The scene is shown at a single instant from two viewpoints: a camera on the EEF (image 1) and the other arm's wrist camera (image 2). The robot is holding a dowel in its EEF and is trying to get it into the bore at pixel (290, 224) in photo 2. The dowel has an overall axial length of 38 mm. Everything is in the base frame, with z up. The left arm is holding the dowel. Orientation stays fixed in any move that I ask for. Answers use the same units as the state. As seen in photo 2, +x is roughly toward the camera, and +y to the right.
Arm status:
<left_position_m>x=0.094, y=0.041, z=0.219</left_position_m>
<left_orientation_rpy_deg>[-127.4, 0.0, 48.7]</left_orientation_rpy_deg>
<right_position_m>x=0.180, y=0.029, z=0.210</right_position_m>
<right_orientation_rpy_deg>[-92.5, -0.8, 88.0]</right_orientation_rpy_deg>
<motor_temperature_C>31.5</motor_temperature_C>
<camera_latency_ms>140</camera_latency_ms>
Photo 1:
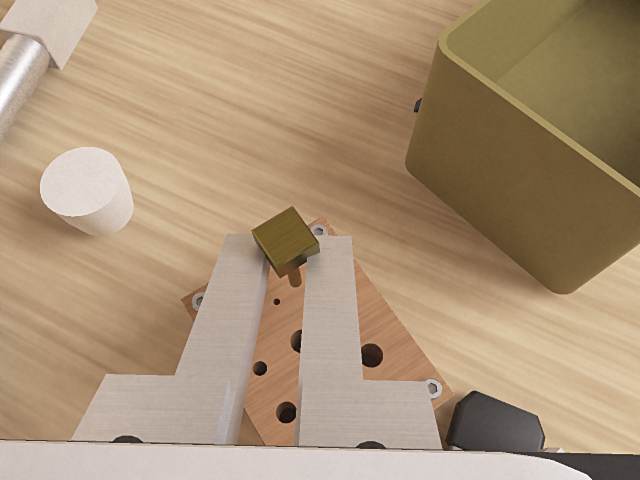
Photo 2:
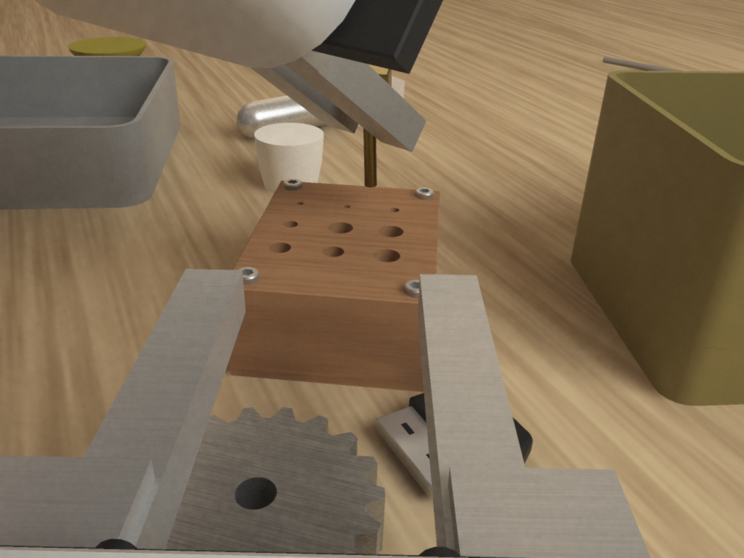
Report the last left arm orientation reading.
[-127.4, 0.0, 48.7]
